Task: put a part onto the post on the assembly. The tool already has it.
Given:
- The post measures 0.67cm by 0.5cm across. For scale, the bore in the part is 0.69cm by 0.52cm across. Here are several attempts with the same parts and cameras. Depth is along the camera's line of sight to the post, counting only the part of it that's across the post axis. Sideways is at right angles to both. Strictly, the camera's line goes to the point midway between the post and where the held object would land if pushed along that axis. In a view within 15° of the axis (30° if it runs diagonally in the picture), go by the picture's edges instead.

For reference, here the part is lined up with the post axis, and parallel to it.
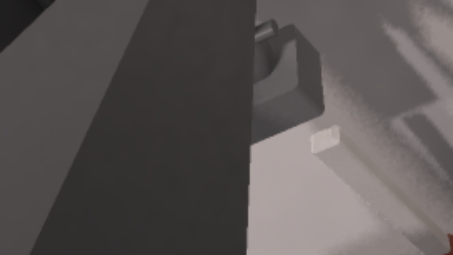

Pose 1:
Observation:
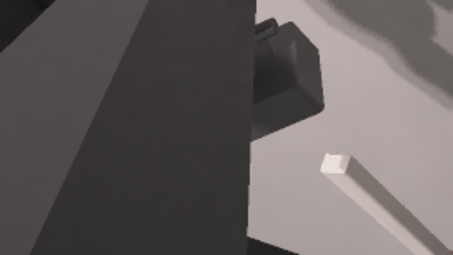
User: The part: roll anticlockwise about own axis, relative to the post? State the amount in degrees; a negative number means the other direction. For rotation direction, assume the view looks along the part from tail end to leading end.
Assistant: 26.1

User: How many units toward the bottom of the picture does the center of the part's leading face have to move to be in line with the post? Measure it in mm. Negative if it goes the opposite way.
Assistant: 2.6

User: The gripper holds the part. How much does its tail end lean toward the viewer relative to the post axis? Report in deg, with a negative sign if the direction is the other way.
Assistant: 1.1
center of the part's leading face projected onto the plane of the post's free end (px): x=343, y=153

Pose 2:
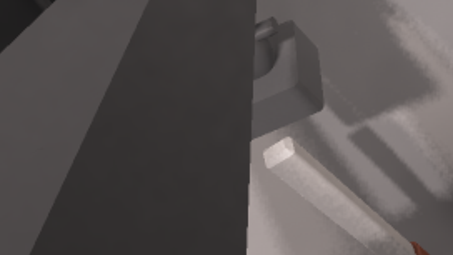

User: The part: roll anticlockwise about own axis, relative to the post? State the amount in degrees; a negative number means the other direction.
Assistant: -11.0

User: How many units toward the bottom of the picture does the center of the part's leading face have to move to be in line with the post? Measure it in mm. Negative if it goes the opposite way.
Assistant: 8.8

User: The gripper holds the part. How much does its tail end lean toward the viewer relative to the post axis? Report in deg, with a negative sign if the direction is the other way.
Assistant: 1.4
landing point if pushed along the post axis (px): x=307, y=117

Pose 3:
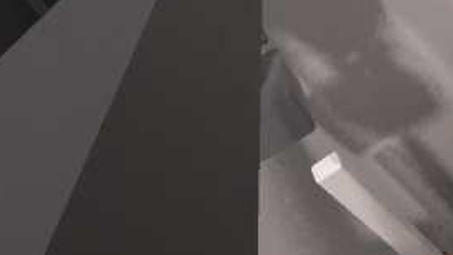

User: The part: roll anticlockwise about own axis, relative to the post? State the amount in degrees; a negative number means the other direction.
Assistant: 0.1

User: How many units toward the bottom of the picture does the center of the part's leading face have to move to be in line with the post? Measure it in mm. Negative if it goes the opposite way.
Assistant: -2.2

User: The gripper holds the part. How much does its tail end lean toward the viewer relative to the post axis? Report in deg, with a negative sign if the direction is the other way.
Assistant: -7.2
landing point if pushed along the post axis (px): x=338, y=192

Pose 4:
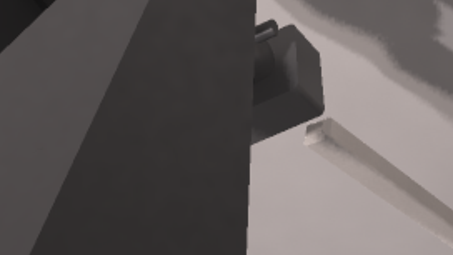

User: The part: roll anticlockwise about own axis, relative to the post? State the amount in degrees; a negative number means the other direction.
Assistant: 10.4

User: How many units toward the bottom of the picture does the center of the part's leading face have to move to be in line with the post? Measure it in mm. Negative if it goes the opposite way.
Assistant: 1.1

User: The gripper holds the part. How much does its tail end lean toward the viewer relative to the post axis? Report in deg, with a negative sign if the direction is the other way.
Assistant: 7.0
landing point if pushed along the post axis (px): x=315, y=122

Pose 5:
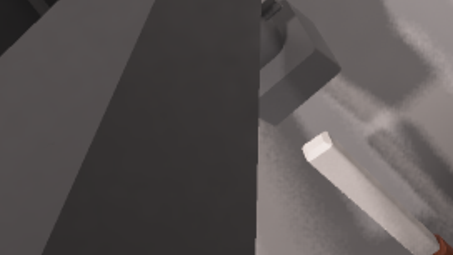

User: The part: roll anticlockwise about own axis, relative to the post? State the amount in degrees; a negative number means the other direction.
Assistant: 2.8

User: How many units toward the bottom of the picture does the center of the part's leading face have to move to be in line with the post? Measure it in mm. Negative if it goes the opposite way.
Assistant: 7.4

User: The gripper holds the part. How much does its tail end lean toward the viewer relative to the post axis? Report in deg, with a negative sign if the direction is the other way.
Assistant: 5.5
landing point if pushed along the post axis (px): x=342, y=122

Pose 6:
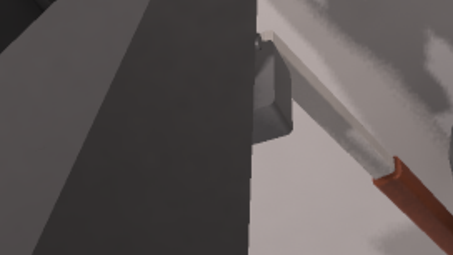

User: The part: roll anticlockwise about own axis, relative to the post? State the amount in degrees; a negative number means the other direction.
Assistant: 0.0

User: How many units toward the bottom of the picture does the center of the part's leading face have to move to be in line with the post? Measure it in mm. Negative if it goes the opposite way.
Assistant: -11.6

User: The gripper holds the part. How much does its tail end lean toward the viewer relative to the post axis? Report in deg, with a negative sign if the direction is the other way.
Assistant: 5.0
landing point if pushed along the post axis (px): x=254, y=118

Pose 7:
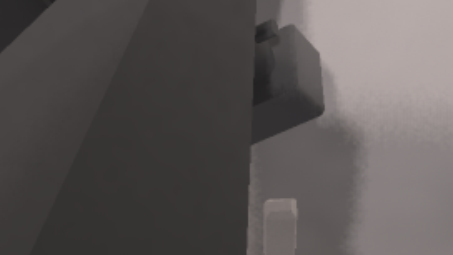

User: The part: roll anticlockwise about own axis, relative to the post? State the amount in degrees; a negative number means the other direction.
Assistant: 0.0

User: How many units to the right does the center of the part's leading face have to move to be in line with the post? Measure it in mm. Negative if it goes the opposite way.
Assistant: 0.2

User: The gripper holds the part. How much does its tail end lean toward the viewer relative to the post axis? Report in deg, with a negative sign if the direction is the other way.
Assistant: 3.1
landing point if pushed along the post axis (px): x=280, y=173
